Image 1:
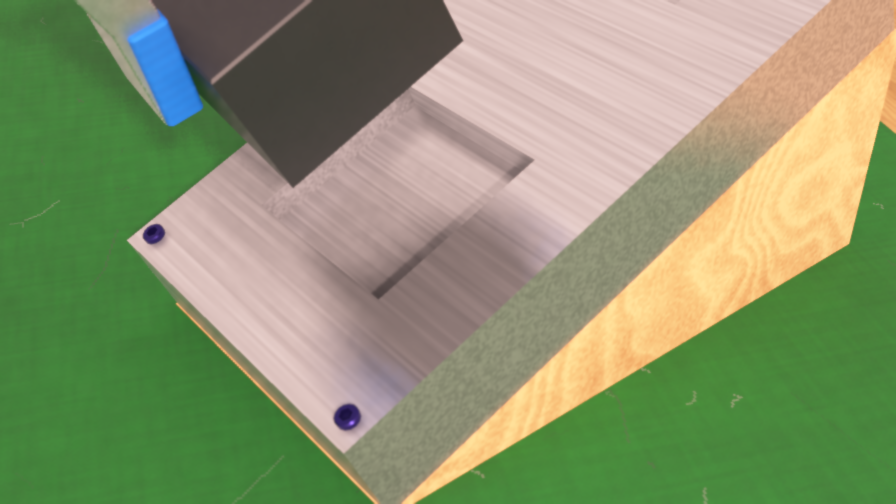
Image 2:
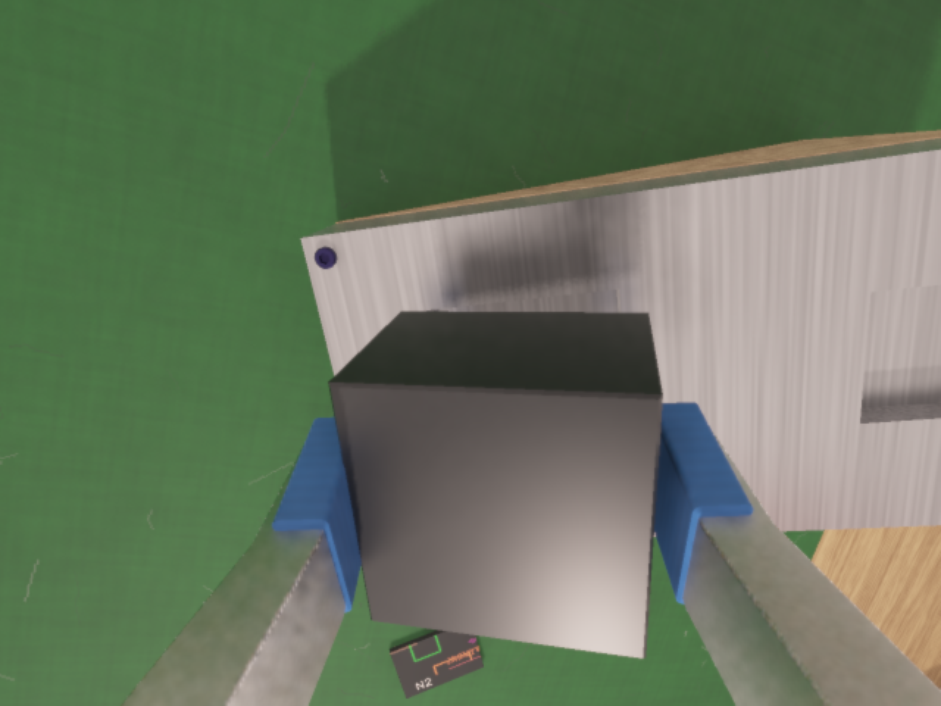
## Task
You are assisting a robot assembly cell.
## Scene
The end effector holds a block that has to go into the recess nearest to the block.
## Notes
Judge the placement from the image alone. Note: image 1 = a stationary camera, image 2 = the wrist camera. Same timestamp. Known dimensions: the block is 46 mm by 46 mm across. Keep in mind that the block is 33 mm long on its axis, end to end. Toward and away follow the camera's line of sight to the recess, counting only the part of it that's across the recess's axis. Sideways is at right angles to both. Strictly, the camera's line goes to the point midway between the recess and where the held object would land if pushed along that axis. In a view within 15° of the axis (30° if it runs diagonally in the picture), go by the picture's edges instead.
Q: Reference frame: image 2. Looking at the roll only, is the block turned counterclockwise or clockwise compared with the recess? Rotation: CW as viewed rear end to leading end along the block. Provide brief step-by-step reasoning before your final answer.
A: Across its leading end, its midline runs from [416, 414] to [640, 425]
Matched to the recess, that would run from [418, 422] to [639, 416]
So it's rolled about 5° clockwise
Answer: Clockwise
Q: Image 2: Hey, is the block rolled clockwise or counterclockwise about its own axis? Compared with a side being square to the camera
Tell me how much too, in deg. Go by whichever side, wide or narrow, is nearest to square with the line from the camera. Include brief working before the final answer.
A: Across its leading end, its midline runs from [416, 414] to [640, 425]
Square to the camera, that would run from [417, 388] to [634, 452]
So it's rolled about 16° counterclockwise
Answer: Counterclockwise, 16 degrees
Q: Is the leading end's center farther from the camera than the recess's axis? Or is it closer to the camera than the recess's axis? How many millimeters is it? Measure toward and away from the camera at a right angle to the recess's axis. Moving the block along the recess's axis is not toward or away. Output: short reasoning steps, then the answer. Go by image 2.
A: Image 2: leading end at [523, 419], recess at [531, 388]
Image 1: leading end at [322, 66], recess at [393, 183]
Let g be the gap along the axis, d the offset away from image 2's camera, and s the offset to the right in image 2
s ≈ -1.2 mm
In image 2 it looks 6.3 mm out along the axis: 0.41 g + 0.91 d + 0.01 s = 6.3
In image 1 it looks 29.0 mm out along the axis: 0.74 g - 0.67 d + 0.11 s = 29.0
Solving: g = 32.4 mm, d = -7.7 mm
Answer: Closer, 7.7 mm
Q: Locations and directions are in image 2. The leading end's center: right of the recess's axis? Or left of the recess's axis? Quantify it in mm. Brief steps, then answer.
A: Leading end at [523, 419], recess at [531, 388]
Gap along the axis ≈ 32.7 mm
Pushed straight in, it lands at [528, 361]
Its miss has a component of 4.5 px left
Scale that way ≈ 3.93 px/mm
Offset = 4.5 / 3.93 = 1.1 mm
Answer: Left, 1.1 mm
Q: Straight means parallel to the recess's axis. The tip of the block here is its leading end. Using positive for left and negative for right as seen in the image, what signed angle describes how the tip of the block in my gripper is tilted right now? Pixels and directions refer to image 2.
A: -5°
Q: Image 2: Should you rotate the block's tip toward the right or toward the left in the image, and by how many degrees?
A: Toward the left, 5°
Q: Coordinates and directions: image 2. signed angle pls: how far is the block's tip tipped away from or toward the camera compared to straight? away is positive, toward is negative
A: -3°
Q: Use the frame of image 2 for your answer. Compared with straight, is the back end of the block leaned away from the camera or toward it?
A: Away from the camera
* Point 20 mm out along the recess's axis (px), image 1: [363, 122]
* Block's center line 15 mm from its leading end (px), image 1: [290, 18]
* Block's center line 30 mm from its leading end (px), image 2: [496, 515]
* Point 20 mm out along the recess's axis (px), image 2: [528, 424]
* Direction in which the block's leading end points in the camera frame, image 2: [0.22, -0.39, 0.90]
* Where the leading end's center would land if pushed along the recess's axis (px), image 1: [374, 168]
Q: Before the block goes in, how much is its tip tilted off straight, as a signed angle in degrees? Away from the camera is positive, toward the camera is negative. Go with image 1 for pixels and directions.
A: +4°
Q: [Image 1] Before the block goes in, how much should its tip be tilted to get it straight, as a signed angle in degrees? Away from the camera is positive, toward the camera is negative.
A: -4°
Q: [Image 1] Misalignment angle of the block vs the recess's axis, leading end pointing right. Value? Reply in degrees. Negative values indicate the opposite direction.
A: 5
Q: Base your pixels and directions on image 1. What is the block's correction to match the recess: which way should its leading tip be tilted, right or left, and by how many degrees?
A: Left, 5 degrees
